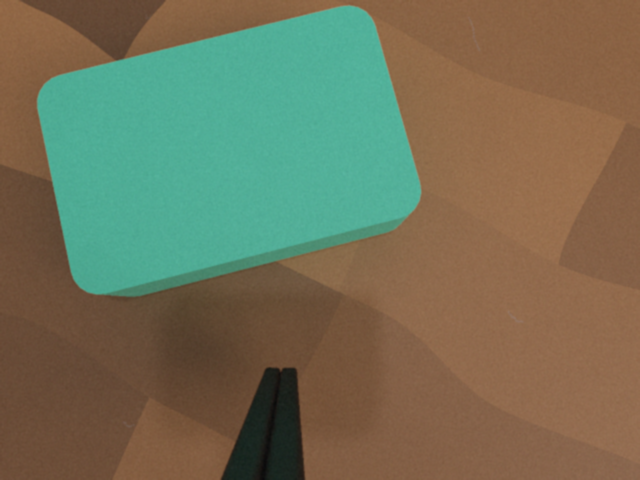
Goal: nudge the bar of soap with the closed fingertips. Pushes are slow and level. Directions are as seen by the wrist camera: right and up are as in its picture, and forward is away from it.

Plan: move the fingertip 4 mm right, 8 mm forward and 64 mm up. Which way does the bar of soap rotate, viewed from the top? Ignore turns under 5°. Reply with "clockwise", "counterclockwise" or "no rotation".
counterclockwise
